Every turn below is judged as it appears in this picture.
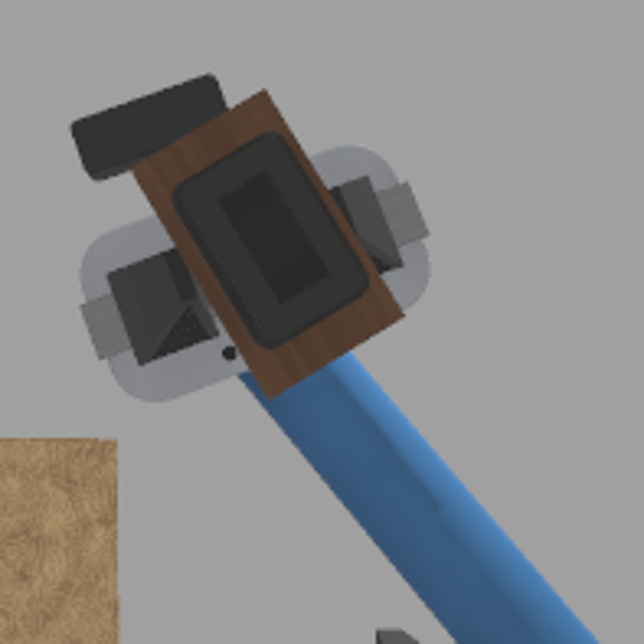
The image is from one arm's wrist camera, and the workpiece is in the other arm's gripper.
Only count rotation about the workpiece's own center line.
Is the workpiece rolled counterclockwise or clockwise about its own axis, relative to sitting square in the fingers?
counterclockwise
